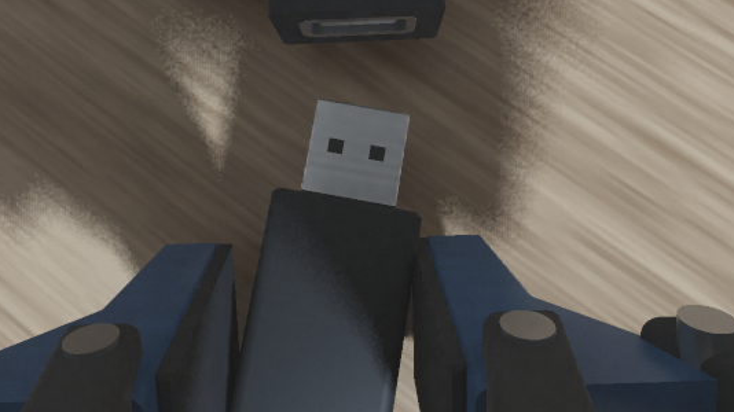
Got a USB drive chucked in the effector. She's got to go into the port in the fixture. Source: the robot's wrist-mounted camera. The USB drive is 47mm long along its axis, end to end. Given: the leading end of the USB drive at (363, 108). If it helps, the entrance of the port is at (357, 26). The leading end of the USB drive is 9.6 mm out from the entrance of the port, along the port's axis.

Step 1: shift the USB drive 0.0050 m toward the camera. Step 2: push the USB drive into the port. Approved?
Not yet. Tilt the USB drive's tail end 12° right, pivoting on its tip. Roll it 3° counterclockwise, as seen from its tail end. Then make that move, and guide it straight in.
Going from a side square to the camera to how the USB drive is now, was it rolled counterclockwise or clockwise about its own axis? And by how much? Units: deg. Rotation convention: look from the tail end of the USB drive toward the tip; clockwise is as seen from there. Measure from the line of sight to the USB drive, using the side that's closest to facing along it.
0°
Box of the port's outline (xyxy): [307, 18, 407, 34]
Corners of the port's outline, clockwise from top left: (307, 23), (407, 18), (405, 30), (311, 34)
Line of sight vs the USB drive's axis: 81°
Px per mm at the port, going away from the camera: 2.4
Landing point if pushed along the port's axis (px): (361, 37)
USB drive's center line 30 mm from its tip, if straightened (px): (372, 352)
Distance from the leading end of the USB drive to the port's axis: 0.0050 m
